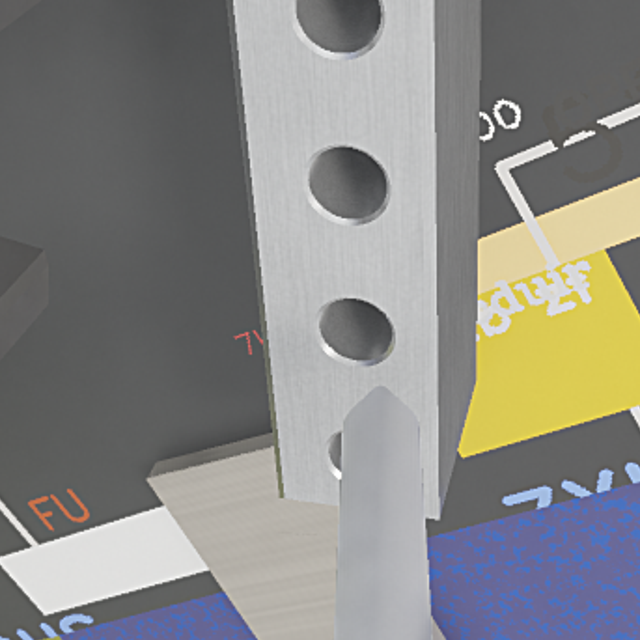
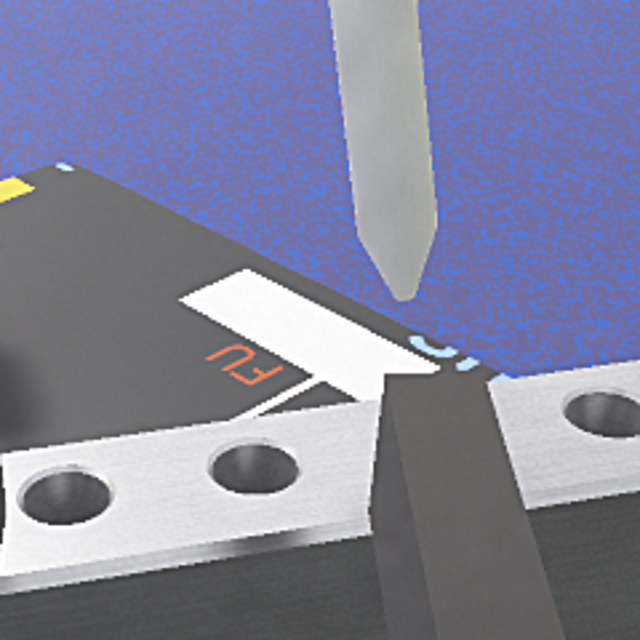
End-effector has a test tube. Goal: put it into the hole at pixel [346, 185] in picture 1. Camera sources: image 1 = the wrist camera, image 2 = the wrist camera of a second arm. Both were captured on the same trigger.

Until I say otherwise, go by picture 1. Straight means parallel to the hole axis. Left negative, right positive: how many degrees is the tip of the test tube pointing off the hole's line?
-10°
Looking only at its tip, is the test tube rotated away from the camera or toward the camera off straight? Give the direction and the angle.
Away from the camera, 11°
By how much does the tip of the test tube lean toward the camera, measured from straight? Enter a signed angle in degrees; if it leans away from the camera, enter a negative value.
-11°
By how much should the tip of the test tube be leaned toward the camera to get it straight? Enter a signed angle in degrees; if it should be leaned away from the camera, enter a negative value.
11°
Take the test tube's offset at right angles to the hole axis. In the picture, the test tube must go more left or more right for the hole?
More left
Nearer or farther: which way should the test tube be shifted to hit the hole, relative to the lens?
Nearer
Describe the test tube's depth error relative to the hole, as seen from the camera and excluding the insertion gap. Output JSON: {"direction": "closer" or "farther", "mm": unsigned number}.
{"direction": "farther", "mm": 17.4}
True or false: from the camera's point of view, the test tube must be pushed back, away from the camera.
False
